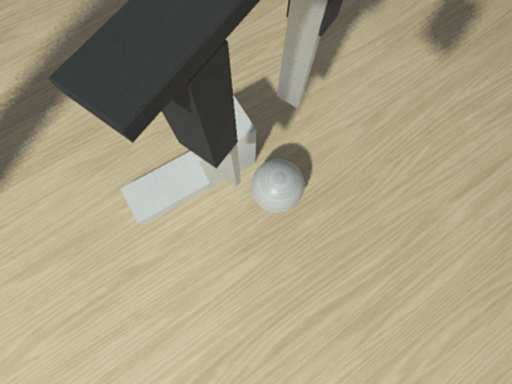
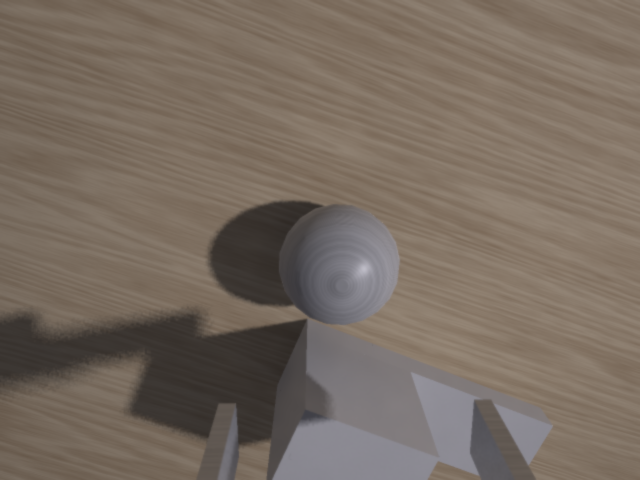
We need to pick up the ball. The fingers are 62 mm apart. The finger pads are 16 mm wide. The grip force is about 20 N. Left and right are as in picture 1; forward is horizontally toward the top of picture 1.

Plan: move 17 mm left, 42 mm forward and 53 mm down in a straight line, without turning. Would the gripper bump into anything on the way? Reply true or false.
true
